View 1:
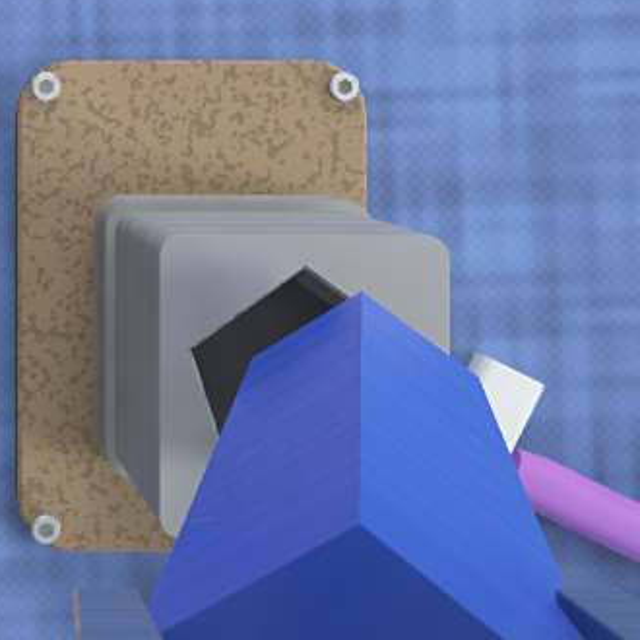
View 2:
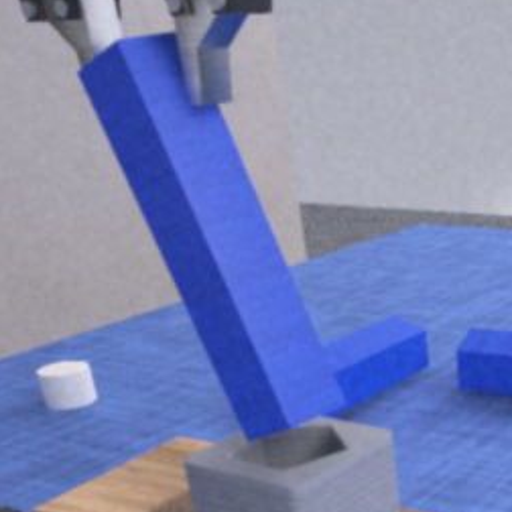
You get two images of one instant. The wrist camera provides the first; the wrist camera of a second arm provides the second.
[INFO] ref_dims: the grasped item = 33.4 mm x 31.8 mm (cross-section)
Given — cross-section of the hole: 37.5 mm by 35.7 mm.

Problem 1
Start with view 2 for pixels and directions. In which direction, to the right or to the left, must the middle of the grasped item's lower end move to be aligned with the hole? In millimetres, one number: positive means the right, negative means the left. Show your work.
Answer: Tip at [299, 421], hole at [290, 445]
Gap along the axis ≈ 9.3 mm
Pushed straight in, it lands at [304, 448]
Its miss has a component of 13.4 px to the right
Scale that way ≈ 3.15 px/mm
Offset = 13.4 / 3.15 = 4.3 mm
=> -4.3
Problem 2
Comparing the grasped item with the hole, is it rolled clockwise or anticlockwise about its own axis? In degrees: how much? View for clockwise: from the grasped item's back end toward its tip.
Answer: 0°
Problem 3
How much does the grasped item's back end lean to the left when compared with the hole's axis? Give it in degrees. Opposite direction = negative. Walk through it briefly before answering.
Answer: Tip at [299, 421]
50 mm back along its center line: [232, 268]
If it were straight, that would be at [275, 261]
The difference has a component of 44.7 px to the left
At about 3.44 px/mm, that's 44.7 / 3.44 = 13.0 mm
Its back end leans asin(13.0 / 50) = 15° that way, so its tip points to the right
=> 15
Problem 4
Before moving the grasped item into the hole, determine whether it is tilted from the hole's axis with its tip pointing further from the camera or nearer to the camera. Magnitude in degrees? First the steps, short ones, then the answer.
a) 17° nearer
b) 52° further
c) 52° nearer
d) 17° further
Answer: If it were straight, the grasped item would be seen about 70° from end-on
It's seen about 87° from end-on
Its back end leans 87 - 70 = 17° further from the camera, so its tip points nearer to the camera
=> a
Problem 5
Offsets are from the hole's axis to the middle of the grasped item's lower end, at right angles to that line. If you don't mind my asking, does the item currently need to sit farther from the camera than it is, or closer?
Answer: farther
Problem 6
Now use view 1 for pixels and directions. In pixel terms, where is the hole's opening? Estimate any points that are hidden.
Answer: [304, 387]
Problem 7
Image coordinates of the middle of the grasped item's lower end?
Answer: [361, 401]
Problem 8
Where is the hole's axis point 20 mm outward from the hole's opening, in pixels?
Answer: [353, 422]
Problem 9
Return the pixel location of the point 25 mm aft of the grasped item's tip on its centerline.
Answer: [361, 443]
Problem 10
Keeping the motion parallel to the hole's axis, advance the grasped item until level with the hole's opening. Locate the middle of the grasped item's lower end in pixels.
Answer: [338, 386]
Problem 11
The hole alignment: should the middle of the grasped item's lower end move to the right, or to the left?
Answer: Left
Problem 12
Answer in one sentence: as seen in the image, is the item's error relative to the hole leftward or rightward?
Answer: Its error is rightward.
